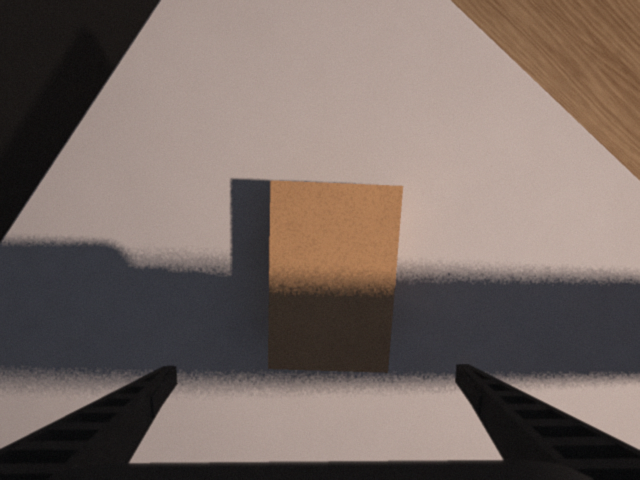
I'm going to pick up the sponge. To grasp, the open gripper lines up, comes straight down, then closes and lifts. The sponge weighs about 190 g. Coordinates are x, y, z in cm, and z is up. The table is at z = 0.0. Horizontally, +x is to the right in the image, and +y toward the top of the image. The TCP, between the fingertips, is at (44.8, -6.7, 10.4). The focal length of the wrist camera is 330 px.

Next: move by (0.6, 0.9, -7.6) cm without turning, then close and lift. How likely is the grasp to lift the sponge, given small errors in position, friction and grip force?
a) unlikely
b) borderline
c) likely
b

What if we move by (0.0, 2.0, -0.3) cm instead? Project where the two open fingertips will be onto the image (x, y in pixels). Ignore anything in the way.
(176, 315) and (455, 314)

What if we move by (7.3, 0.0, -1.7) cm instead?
(377, 349) and (617, 348)
